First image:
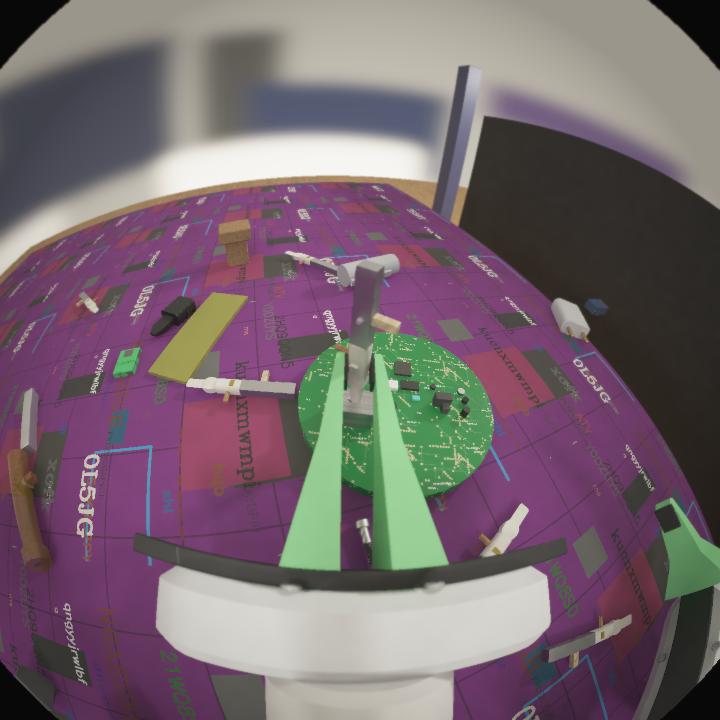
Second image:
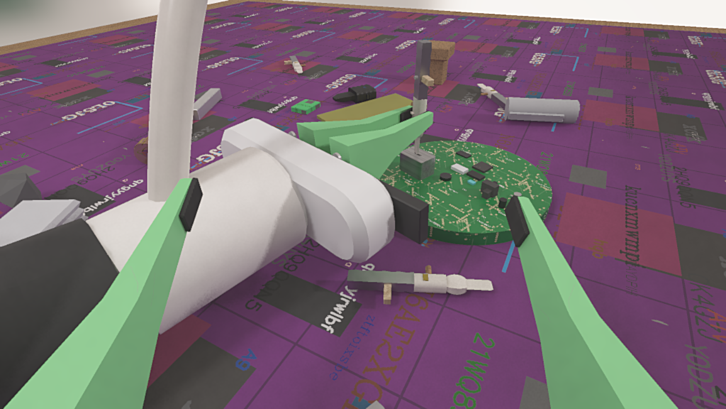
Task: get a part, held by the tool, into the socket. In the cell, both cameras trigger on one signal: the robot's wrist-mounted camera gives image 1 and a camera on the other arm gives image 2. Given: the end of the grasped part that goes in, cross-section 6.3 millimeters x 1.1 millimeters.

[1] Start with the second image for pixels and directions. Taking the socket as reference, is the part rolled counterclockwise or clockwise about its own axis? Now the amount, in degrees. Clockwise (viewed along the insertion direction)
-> clockwise, 23°
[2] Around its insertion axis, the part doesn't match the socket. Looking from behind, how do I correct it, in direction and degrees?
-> Counter-clockwise by 23°
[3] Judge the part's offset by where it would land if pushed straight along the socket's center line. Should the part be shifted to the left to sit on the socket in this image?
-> No
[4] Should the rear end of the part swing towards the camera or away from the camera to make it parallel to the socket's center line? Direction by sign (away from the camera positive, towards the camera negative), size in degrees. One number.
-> -1
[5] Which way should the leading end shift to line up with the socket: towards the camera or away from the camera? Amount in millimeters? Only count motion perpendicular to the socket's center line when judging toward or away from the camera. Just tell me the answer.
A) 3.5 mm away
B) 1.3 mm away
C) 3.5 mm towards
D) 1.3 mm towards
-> B
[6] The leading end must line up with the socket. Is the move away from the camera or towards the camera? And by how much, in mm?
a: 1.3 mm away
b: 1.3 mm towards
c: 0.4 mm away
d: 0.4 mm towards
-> a
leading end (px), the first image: (354, 401)
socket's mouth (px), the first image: (354, 400)
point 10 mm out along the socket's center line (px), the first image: (356, 387)
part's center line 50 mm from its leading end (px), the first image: (365, 312)
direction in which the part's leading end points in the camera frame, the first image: [-0.09, 0.70, 0.71]
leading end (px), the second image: (415, 152)
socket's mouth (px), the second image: (417, 154)
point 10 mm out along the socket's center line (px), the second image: (418, 140)
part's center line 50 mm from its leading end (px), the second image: (422, 74)
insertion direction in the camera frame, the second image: [0.02, 0.82, 0.58]
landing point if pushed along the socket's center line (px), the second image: (415, 154)
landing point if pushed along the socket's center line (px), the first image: (354, 403)
